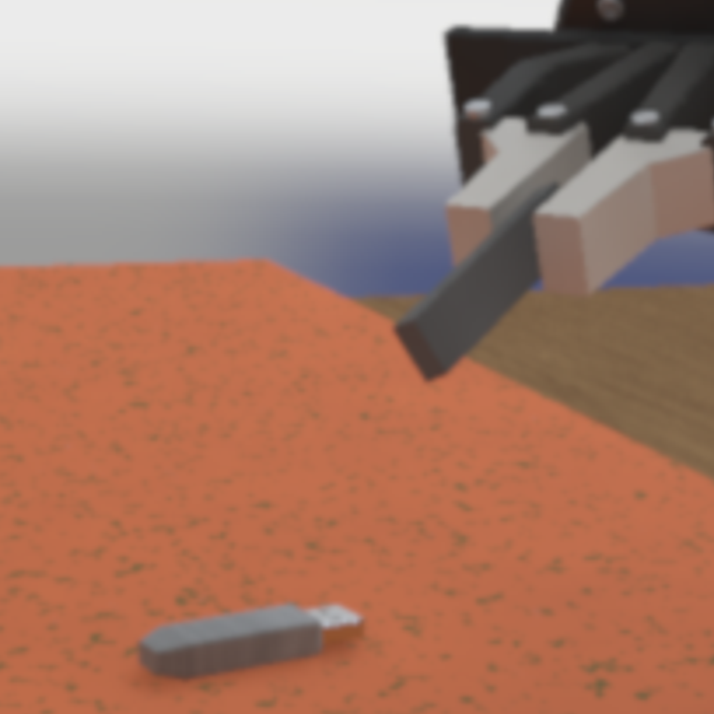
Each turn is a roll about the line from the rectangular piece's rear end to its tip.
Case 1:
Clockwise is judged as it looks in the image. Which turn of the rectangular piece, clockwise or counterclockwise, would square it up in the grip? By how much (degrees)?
26° clockwise

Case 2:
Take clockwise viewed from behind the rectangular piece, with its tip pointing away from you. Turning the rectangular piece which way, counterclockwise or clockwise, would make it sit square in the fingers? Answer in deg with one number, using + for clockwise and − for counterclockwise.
-26

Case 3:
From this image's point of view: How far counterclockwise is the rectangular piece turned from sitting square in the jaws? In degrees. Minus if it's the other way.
26
